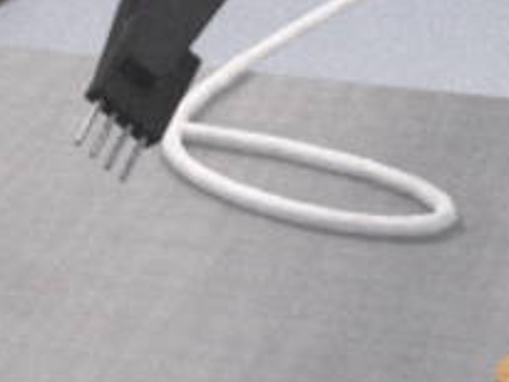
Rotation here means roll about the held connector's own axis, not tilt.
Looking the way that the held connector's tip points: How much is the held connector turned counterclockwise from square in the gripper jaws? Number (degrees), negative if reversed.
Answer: 8
